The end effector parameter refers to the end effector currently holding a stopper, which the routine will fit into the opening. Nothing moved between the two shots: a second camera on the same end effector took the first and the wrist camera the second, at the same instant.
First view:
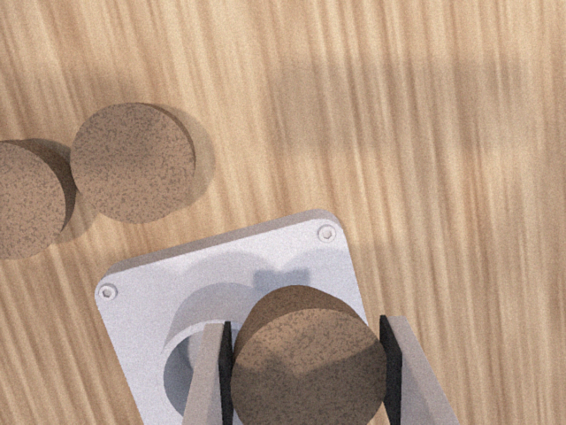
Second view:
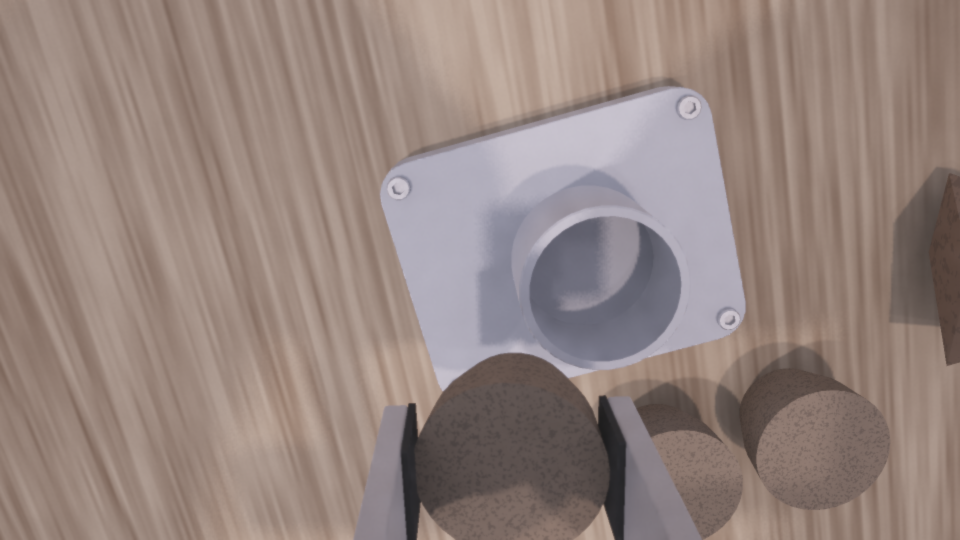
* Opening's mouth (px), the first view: x=221, y=380
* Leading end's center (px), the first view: x=294, y=332
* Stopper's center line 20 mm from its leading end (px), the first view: x=307, y=372
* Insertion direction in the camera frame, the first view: [-0.02, -0.27, 0.96]
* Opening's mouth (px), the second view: x=605, y=291
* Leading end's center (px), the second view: x=515, y=409
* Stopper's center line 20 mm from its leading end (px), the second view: x=511, y=459
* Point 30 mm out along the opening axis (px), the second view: x=636, y=340
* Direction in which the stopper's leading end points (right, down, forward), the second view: [0.09, -0.28, 0.96]
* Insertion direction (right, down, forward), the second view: [-0.02, -0.27, 0.96]
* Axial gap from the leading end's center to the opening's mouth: 13.2 mm
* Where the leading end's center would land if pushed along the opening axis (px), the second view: x=511, y=383
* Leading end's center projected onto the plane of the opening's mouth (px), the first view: x=292, y=310

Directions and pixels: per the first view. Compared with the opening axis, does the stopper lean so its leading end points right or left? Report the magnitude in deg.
Left, 6.3 deg

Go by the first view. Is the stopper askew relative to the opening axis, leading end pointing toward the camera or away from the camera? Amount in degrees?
Away, 0.8 deg

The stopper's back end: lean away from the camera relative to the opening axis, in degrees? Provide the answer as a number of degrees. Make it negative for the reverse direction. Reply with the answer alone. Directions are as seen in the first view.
-0.8

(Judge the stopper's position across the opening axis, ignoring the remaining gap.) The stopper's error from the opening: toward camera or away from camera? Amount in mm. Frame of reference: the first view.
Toward camera, 23.3 mm.

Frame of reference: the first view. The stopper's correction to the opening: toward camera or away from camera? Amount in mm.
Away from camera, 23.3 mm.
